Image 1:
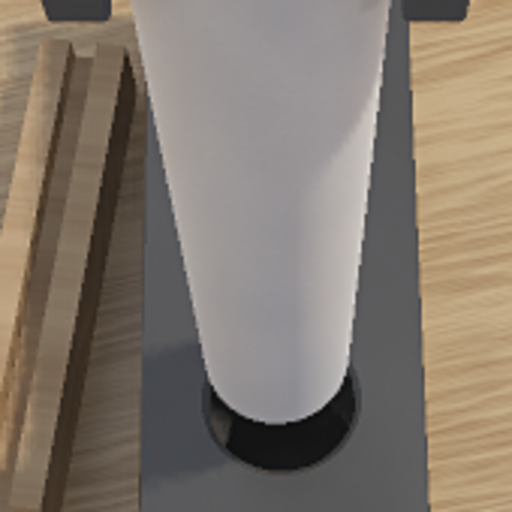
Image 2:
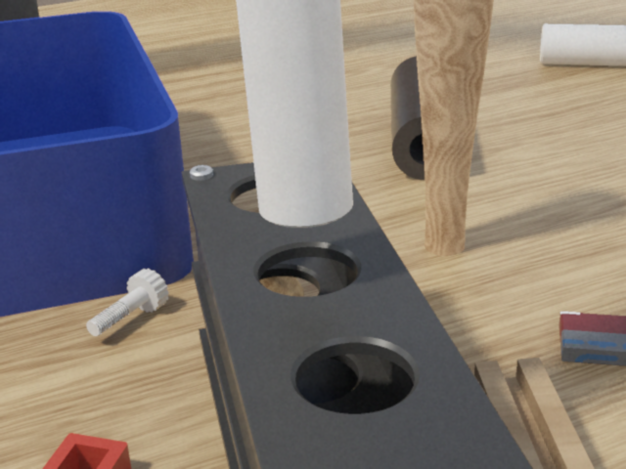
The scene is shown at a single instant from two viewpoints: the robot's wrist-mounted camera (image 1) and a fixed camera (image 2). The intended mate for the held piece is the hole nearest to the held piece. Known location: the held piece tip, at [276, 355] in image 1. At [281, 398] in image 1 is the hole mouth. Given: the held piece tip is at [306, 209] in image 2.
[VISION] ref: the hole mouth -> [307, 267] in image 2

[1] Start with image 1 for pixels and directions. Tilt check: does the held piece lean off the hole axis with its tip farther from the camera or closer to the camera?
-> Farther
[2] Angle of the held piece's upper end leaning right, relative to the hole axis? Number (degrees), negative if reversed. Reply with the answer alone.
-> 1
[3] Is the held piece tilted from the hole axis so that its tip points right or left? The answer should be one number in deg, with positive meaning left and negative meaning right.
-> 1
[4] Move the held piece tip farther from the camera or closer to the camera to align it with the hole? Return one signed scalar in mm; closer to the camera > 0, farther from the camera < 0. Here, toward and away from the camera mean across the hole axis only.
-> 1.4
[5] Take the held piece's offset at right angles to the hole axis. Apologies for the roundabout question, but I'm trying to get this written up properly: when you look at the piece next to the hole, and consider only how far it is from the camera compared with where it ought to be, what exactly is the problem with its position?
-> It's too far from the camera
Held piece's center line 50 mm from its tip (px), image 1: [271, 237]
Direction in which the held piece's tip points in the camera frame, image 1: [0.00, 0.25, 0.97]
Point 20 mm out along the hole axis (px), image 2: [304, 195]
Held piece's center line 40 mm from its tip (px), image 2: [292, 44]
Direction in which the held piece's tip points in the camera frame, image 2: [0.08, 0.90, 0.43]
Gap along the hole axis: 17.0 mm
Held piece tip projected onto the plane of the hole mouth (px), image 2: [308, 270]
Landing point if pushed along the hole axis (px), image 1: [281, 390]
